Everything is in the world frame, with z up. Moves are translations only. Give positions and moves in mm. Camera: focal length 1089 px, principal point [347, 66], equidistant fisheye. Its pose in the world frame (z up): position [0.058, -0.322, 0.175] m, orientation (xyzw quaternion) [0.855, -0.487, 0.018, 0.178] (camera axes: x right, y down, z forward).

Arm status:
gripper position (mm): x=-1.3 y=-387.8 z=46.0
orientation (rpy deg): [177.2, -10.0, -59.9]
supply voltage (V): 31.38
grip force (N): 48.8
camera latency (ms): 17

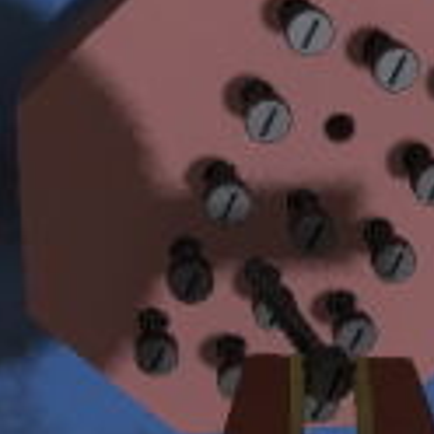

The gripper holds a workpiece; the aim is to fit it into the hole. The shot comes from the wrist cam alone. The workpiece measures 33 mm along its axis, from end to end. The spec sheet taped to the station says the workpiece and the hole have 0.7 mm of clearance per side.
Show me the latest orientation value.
[177.2, -10.0, -59.9]

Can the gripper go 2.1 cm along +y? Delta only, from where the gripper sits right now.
x=0.0 y=21.0 z=0.0

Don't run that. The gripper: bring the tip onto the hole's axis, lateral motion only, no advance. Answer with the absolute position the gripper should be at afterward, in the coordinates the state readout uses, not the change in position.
x=22.1 y=-393.8 z=46.0
